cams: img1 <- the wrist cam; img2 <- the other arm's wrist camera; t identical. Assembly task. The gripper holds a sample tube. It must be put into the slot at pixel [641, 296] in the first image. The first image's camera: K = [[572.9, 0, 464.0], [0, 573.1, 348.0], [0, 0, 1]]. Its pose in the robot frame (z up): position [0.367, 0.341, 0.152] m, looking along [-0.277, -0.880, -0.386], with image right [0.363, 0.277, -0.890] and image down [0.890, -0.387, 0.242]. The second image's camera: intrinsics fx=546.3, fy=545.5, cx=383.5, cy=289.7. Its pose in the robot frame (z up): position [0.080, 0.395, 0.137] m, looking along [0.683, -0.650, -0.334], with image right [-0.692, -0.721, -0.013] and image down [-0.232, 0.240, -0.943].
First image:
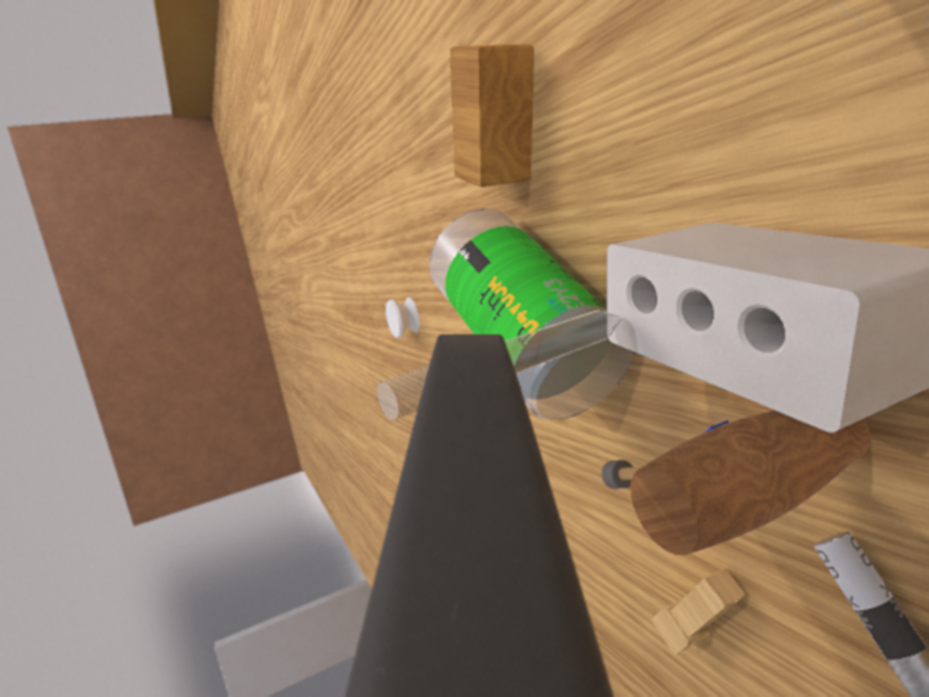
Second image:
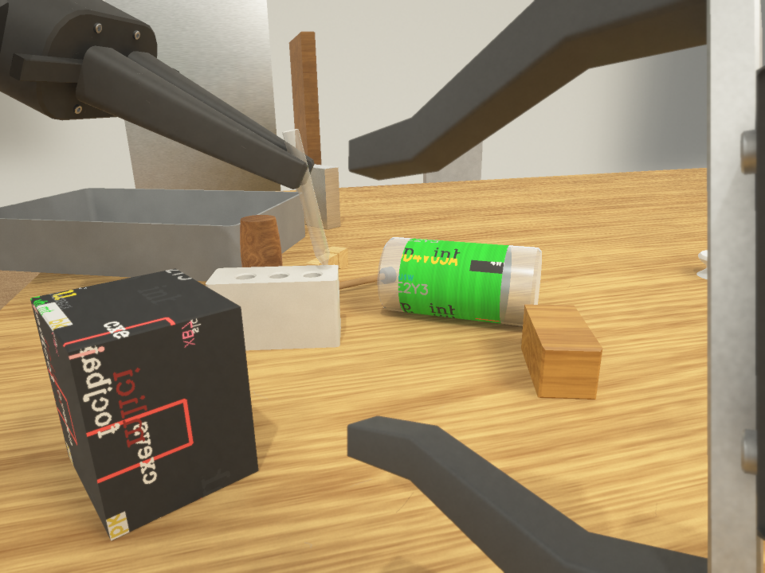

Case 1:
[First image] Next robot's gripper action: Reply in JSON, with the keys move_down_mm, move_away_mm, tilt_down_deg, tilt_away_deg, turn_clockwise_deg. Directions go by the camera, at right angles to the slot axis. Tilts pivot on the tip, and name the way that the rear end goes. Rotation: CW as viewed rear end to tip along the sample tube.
{"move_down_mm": -4.5, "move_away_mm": -10.2, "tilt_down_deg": -2, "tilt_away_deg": 11, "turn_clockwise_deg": 0}
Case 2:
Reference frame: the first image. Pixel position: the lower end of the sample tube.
[618, 318]
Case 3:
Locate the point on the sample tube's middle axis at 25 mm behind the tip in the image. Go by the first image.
[559, 339]
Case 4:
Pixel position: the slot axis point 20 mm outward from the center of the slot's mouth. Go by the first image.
[584, 311]
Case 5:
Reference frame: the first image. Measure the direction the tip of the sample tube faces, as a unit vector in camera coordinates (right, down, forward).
[0.79, -0.26, 0.55]
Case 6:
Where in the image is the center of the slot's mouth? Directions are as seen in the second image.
[312, 274]
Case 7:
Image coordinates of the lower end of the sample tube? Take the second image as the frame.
[325, 266]
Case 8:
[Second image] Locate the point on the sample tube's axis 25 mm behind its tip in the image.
[315, 226]
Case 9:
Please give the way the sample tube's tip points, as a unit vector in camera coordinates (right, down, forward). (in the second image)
[0.20, 0.91, 0.37]
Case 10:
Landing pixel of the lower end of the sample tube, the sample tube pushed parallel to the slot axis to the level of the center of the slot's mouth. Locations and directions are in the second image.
[325, 269]
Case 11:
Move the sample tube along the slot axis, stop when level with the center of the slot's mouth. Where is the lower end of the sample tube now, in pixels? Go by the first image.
[623, 317]
